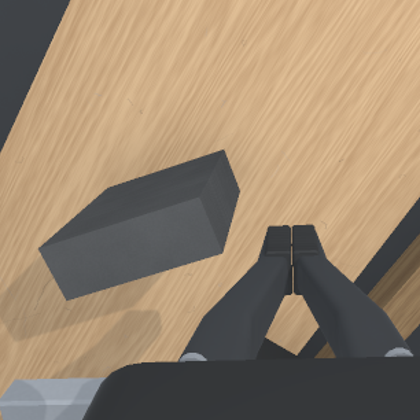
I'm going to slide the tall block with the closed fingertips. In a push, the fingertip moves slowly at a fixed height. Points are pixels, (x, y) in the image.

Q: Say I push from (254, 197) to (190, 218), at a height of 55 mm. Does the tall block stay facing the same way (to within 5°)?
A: Yes
